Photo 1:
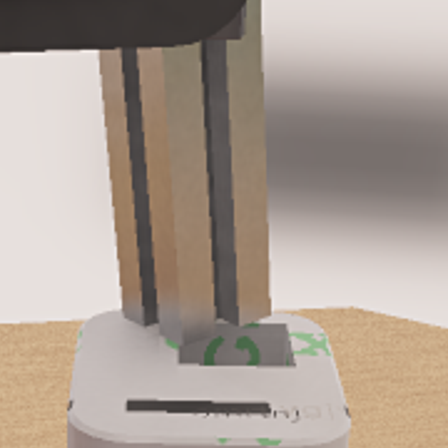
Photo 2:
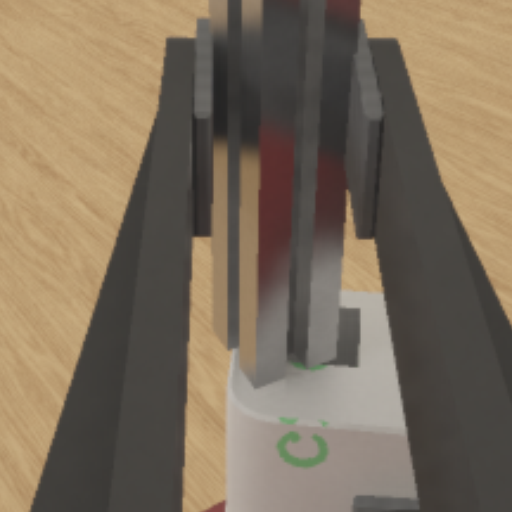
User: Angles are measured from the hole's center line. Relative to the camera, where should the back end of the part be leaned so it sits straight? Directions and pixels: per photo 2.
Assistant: Away from the camera

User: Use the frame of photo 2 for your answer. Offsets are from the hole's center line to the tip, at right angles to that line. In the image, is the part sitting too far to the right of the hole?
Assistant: No

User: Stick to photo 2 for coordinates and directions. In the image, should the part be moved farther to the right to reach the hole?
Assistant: Yes

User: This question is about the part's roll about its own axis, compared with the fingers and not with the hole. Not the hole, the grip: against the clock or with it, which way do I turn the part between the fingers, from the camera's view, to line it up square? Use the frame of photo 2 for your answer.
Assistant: with

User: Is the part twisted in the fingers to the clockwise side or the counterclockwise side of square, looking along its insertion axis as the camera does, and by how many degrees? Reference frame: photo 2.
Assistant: the counterclockwise side, 28 degrees

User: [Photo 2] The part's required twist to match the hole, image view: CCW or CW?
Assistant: CW

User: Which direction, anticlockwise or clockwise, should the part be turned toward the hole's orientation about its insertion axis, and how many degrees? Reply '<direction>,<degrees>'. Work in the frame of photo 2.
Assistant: clockwise,34

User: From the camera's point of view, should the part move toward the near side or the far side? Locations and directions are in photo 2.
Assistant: Toward the far side.

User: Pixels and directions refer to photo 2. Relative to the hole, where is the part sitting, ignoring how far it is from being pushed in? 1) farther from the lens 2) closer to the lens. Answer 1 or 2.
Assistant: 2
